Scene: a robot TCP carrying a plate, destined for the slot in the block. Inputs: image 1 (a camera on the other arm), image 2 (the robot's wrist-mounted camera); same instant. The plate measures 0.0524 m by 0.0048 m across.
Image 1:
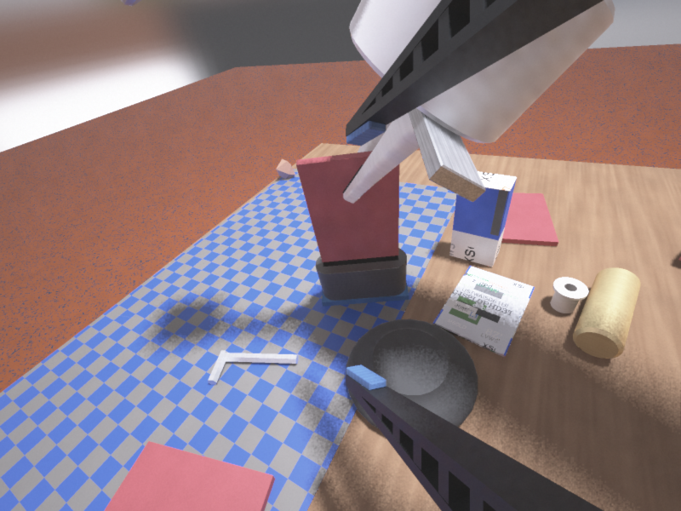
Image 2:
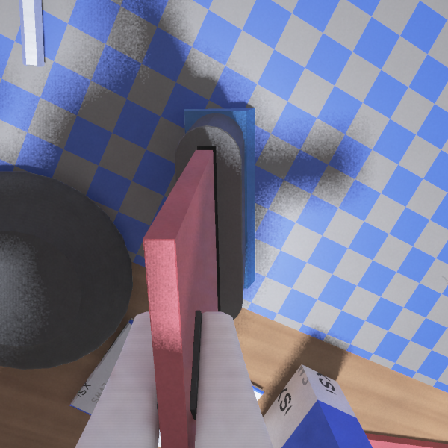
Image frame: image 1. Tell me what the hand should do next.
It's lined up and straight, so push it straight in.
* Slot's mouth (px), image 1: (360, 260)
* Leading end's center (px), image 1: (359, 256)
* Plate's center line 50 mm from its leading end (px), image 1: (352, 200)
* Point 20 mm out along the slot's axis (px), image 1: (357, 241)
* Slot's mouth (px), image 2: (209, 234)
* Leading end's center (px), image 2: (207, 238)
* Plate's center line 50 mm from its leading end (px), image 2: (189, 312)
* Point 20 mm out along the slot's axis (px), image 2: (203, 256)
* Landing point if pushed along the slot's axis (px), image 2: (209, 234)
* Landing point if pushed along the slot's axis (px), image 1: (360, 260)
